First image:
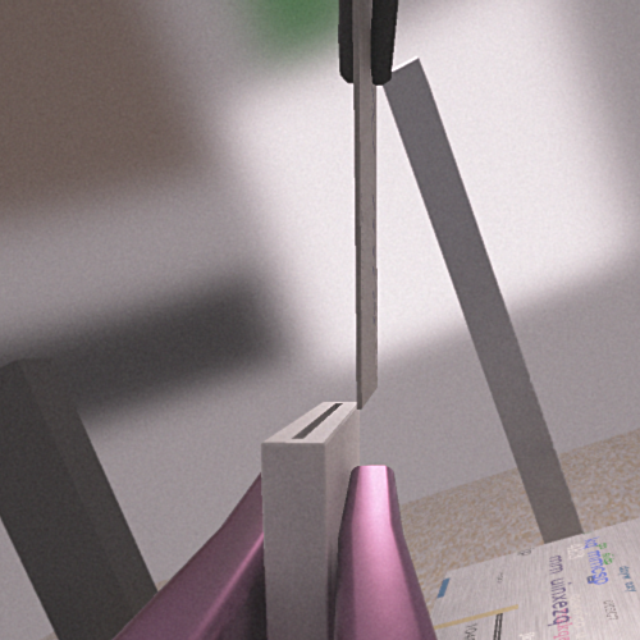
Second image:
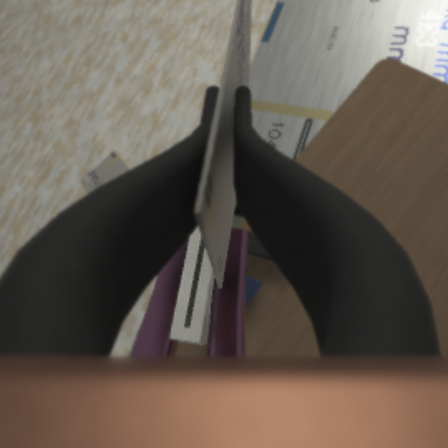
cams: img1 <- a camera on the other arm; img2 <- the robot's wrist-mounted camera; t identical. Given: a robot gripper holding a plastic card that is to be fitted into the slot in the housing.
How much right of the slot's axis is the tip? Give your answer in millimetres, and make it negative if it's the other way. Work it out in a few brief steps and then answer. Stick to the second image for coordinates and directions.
Tip at (234, 200), slot at (204, 233)
Gap along the axis ≈ 2.9 mm
Pushed straight in, it lands at (234, 202)
Its miss has a component of 29.0 px right
Scale that way ≈ 3.06 px/mm
Offset = 29.0 / 3.06 = 9.5 mm
So: +9.5
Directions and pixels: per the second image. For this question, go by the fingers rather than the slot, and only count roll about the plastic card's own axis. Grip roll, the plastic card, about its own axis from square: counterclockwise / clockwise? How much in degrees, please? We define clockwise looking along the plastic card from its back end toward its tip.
8° clockwise
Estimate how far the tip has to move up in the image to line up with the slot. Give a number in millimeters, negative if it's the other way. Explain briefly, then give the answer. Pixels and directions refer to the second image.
Tip at (234, 200), slot at (204, 233)
Gap along the axis ≈ 2.9 mm
Pushed straight in, it lands at (234, 202)
Its miss has a component of 30.6 px up in the image
Scale that way ≈ 3.08 px/mm
Offset = 30.6 / 3.08 = 9.9 mm
So: -9.9
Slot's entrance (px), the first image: (323, 416)
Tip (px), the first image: (369, 396)
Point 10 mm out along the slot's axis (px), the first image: (322, 362)
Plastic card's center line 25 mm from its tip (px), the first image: (368, 269)
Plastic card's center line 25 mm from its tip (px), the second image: (233, 174)
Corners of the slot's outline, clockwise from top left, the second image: (216, 155), (221, 155), (190, 326), (184, 325)
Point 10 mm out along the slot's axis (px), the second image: (202, 225)
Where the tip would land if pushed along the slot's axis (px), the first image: (369, 411)
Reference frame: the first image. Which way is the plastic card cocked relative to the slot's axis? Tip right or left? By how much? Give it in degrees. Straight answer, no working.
0°
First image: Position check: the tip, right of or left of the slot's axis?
Right
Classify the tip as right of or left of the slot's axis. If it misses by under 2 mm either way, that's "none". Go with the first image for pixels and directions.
Right
